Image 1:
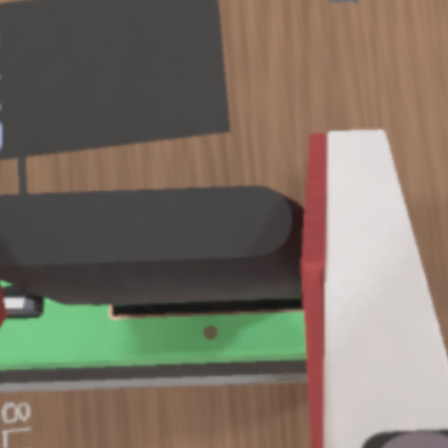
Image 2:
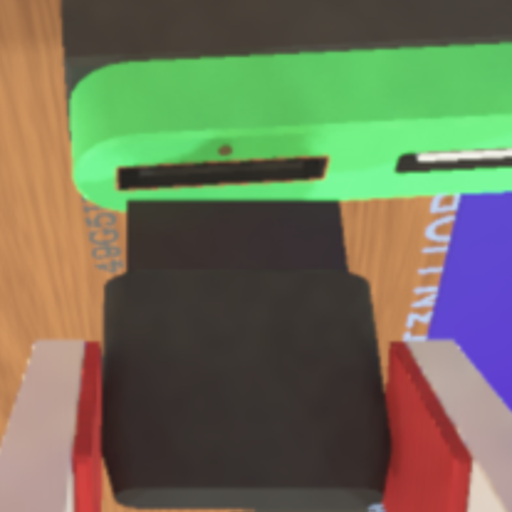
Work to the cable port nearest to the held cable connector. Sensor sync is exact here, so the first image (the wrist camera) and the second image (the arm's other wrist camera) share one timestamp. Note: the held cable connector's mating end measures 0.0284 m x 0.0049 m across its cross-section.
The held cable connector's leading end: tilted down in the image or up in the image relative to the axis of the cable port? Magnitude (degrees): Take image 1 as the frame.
0°
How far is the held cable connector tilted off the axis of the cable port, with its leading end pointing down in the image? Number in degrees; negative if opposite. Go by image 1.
0
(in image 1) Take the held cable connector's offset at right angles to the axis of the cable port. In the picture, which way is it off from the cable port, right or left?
left
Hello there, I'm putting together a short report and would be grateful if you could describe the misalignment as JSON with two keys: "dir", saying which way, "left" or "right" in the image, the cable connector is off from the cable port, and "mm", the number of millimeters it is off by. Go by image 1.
{"dir": "left", "mm": 0.8}
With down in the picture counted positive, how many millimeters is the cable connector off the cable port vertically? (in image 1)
-0.7 mm
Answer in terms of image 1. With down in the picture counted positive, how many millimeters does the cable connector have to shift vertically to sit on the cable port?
0.7 mm
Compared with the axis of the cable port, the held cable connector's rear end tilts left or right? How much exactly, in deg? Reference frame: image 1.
4° right
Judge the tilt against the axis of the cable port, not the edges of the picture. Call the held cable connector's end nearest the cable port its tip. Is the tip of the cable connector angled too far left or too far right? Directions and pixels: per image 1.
Too far left
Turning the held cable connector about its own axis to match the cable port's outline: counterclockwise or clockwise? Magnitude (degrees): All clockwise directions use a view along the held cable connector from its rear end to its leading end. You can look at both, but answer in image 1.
1° clockwise
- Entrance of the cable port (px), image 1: [211, 294]
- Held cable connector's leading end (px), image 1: [197, 284]
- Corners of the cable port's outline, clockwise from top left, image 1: [112, 280], [311, 272], [312, 309], [111, 316]
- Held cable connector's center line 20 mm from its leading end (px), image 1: [169, 260]
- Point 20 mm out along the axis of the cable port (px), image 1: [175, 273]
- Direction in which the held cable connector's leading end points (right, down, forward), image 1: [-0.01, 0.26, 0.97]
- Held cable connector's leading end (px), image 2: [232, 208]
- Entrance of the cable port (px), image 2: [222, 173]
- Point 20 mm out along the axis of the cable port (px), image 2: [240, 299]
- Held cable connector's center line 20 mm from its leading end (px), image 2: [239, 339]
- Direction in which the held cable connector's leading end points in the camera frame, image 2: [0.00, -0.82, 0.57]
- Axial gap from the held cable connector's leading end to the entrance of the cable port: 5.4 mm
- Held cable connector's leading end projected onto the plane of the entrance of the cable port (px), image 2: [227, 176]
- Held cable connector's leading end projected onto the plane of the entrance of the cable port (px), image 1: [206, 289]
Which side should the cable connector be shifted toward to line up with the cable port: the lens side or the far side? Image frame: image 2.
the lens side
